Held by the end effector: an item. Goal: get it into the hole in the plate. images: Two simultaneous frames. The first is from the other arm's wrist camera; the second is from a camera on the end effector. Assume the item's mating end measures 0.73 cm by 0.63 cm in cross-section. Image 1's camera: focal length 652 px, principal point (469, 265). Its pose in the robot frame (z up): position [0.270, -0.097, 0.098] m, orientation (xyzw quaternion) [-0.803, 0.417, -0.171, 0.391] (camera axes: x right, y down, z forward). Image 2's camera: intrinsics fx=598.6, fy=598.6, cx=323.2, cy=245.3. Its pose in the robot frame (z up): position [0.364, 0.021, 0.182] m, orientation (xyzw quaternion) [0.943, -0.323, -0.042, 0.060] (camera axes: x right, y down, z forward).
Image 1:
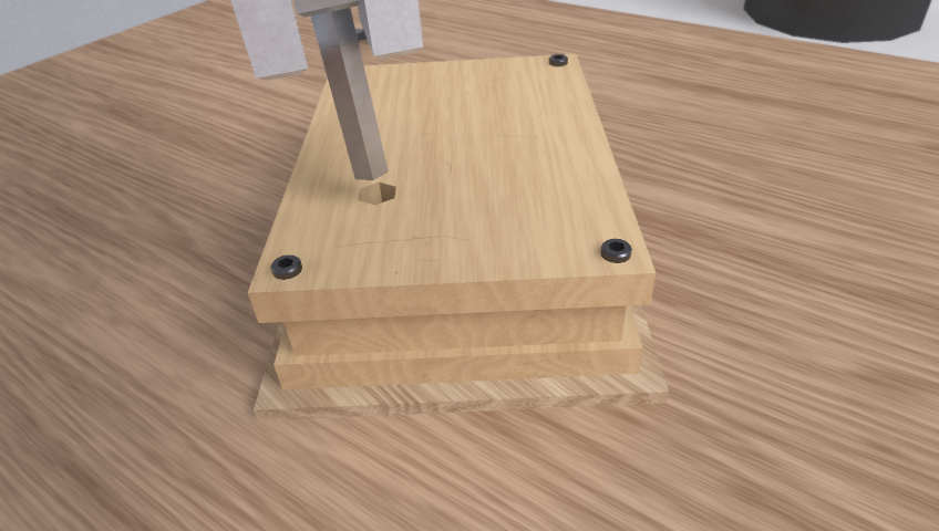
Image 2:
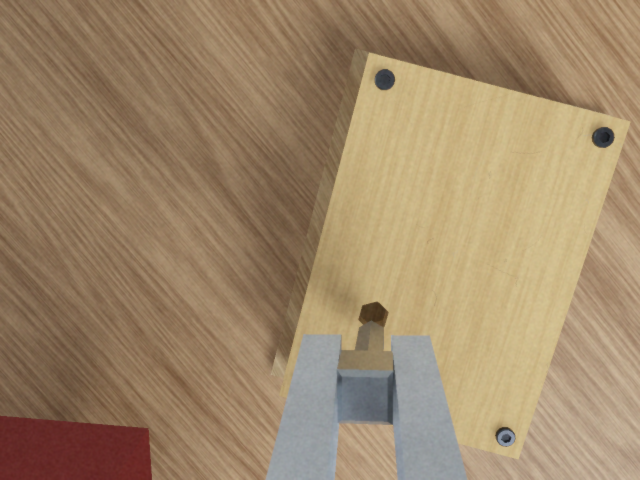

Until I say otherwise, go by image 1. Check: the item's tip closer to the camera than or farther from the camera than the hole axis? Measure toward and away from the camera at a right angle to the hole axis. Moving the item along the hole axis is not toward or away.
closer
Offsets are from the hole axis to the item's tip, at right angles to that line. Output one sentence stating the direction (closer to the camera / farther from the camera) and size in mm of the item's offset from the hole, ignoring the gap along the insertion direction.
The item is 3.0 mm closer to the camera.
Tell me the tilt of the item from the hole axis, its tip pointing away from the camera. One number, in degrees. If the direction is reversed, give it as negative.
-1
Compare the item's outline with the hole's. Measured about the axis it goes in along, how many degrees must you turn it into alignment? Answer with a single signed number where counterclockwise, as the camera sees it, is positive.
-15 degrees
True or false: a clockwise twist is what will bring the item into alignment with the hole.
True
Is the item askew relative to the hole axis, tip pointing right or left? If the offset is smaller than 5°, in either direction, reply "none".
none
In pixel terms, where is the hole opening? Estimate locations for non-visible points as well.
(377, 193)
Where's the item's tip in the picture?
(370, 171)
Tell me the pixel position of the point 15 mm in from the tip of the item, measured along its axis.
(351, 97)
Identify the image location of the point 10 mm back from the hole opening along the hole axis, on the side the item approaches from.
(369, 148)
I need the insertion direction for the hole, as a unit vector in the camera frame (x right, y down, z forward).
[0.05, 0.77, 0.64]
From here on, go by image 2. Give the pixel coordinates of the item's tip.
(371, 334)
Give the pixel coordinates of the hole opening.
(373, 316)
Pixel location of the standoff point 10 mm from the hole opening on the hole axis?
(375, 326)
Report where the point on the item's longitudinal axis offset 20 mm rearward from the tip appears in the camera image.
(369, 357)
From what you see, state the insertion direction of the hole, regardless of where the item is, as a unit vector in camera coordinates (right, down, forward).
[0.04, -0.14, 0.99]
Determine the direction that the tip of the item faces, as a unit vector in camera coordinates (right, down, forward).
[0.11, -0.11, 0.99]
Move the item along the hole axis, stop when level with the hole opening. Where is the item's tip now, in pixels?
(370, 326)
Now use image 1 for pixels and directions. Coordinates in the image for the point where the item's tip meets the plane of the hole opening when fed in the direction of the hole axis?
(375, 201)
